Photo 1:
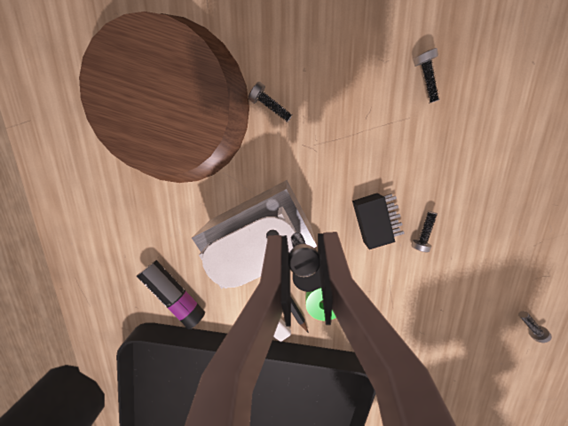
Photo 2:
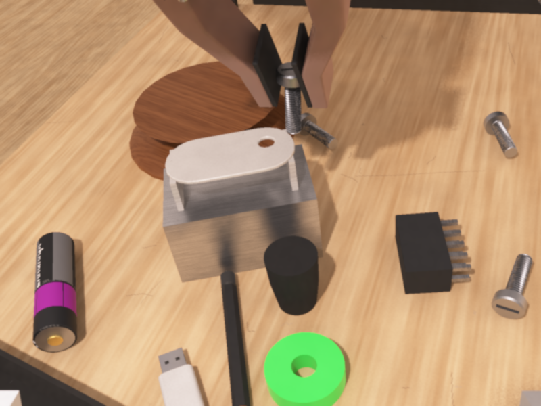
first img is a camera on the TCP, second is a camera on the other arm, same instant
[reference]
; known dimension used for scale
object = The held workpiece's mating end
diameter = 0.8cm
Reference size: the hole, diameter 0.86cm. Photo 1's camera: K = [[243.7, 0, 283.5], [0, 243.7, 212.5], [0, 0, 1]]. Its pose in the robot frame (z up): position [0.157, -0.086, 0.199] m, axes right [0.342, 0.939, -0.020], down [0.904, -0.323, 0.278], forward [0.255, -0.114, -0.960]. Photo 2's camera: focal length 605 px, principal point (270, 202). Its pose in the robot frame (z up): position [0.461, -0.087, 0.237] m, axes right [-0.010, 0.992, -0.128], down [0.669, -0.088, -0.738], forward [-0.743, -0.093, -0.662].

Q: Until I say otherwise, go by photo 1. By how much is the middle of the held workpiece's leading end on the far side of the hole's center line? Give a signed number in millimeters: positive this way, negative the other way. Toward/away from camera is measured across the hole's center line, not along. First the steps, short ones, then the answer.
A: Photo 1: tip at (297, 238), hole at (272, 236)
Photo 2: tip at (293, 130), hole at (266, 141)
Let g be the gap along the axis, d the offset away from photo 1's camera, and s the offset to the right in photo 1
s ≈ 15.2 mm
In photo 1 it looks -1.2 mm out along the axis: 0.37 g + 0.92 d - 0.12 s = -1.2
In photo 2 it looks 3.4 mm out along the axis: 0.81 g - 0.51 d - 0.28 s = 3.4
Solving: g = 7.9 mm, d = -2.5 mm
So: -2.5
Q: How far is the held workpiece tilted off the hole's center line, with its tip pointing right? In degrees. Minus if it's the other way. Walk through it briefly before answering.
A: Tip at (297, 238)
30 mm back along its center line: (303, 259)
If it were straight, that would be at (298, 261)
The difference has a component of 4.6 px right
At about 2.06 px/mm, that's 4.6 / 2.06 = 2.2 mm
Its rear end leans asin(2.2 / 30) = 4° that way, so its tip points left
So: -4
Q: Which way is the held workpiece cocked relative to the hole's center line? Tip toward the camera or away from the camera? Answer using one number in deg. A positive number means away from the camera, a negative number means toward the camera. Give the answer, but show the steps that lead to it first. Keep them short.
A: Tip at (297, 238)
30 mm back along its center line: (303, 259)
If it were straight, that would be at (298, 261)
The difference has a component of 2.2 px toward the camera
At about 1.86 px/mm, that's 2.2 / 1.86 = 1.2 mm
Its rear end leans asin(1.2 / 30) = 2° that way, so its tip points away from the camera
So: +2
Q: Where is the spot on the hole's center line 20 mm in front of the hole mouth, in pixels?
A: (270, 249)
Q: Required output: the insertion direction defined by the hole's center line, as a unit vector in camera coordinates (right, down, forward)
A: [0.02, -0.28, 0.96]
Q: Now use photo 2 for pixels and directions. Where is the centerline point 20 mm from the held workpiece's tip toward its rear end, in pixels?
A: (292, 95)
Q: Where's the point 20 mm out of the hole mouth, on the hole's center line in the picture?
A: (260, 109)
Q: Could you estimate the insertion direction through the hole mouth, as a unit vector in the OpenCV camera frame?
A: [0.13, 0.74, 0.66]
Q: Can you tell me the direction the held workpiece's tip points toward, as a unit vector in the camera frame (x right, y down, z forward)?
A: [0.04, 0.75, 0.66]
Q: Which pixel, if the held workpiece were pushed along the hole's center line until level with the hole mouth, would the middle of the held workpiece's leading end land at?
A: (295, 142)
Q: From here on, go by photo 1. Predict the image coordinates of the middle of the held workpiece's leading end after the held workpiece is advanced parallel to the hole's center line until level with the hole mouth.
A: (296, 233)
